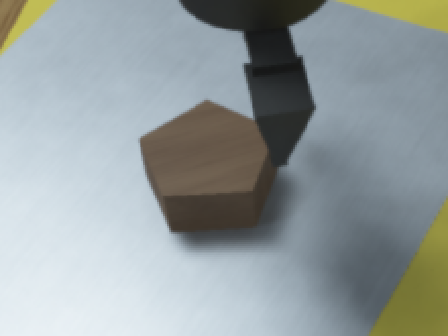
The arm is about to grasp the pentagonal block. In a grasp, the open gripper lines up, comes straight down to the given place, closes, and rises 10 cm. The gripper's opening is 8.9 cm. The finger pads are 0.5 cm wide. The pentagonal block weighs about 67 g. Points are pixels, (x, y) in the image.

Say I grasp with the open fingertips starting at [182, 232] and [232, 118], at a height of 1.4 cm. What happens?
It's held firmly, and lifts cleanly.
